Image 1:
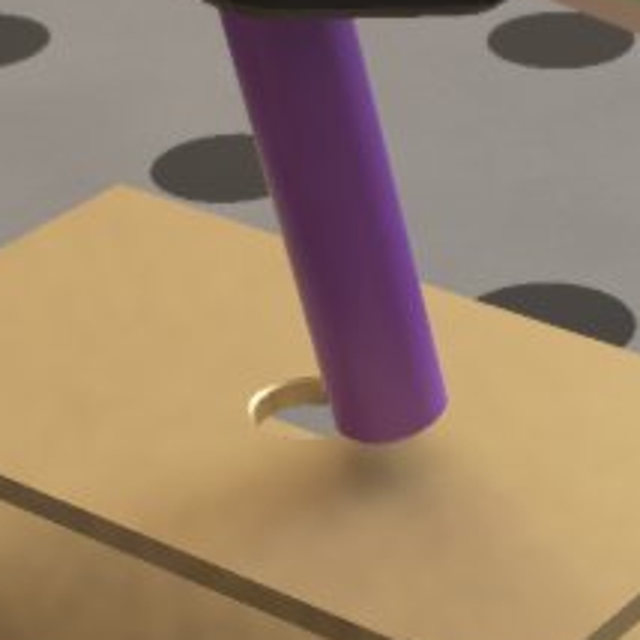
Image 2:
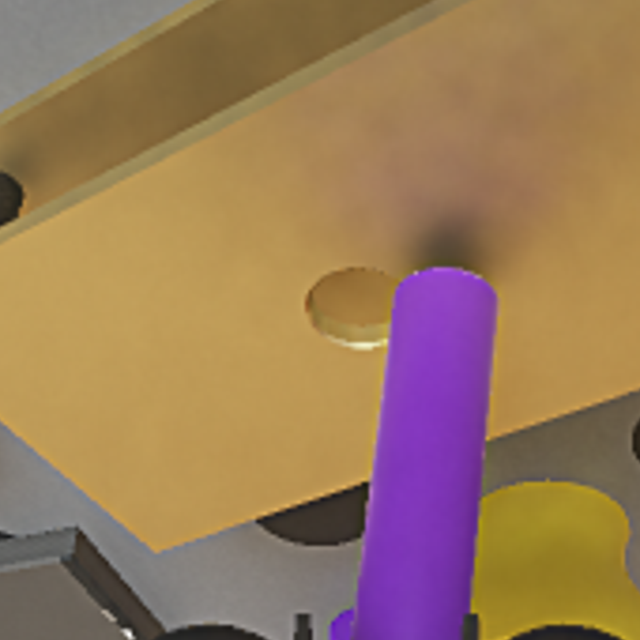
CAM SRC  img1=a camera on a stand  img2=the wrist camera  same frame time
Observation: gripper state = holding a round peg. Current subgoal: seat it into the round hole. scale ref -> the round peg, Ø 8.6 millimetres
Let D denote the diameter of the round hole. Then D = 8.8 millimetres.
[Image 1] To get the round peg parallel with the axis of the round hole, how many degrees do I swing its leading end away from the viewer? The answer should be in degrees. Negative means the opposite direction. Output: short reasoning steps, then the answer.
If it were straight, the round peg would be seen about 60° from end-on
It's seen about 60° from end-on
Its tail end leans 60 - 60 = 0°
=> 0

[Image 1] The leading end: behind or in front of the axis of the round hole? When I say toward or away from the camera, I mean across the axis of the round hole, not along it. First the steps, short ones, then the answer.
Image 1: leading end at (393, 417), round hole at (310, 407)
Image 2: leading end at (446, 294), round hole at (359, 309)
Let g be the gap along the axis, d the offset away from image 1's camera, and s the offset to the right in image 1
s ≈ 6.2 mm
In image 1 it looks -1.1 mm out along the axis: 0.86 g + 0.5 d - 0.01 s = -1.1
In image 2 it looks 7.1 mm across the axis (right is positive): -0.96 d + 0.28 s = 7.1
Solving: g = 2.0 mm, d = -5.6 mm
=> In front

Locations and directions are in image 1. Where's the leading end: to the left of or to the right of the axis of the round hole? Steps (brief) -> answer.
Leading end at (393, 417), round hole at (310, 407)
Gap along the axis ≈ 2.1 mm
Pushed straight in, it lands at (394, 441)
Its miss has a component of 82.1 px to the right
Scale that way ≈ 13.34 px/mm
Offset = 82.1 / 13.34 = 6.2 mm
=> Right

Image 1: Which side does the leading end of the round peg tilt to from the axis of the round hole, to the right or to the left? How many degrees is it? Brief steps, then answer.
Leading end at (393, 417)
30 mm back along its center line: (294, 43)
If it were straight, that would be at (379, 31)
The difference has a component of 85.8 px to the left
At about 14.88 px/mm, that's 85.8 / 14.88 = 5.8 mm
Its tail end leans asin(5.8 / 30) = 11° that way, so its leading end points to the right
=> 11 degrees right
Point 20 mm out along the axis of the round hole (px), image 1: (296, 165)
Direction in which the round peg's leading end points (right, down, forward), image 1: [0.23, 0.79, 0.57]
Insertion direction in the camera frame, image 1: [0.04, 0.82, 0.57]
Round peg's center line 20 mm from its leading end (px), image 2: (423, 510)
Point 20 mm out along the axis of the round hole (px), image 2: (345, 492)
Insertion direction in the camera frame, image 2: [0.08, -0.85, 0.53]
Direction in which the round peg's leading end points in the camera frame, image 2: [0.13, -0.92, 0.36]
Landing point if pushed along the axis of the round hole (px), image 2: (447, 276)

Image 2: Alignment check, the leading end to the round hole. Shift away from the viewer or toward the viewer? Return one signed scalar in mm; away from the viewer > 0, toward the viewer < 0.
4.1

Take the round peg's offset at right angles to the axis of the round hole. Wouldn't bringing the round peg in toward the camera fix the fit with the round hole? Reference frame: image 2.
No

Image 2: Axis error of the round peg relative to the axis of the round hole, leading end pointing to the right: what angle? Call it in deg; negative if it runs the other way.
3

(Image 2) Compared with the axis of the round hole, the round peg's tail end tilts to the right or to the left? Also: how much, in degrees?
3 degrees left
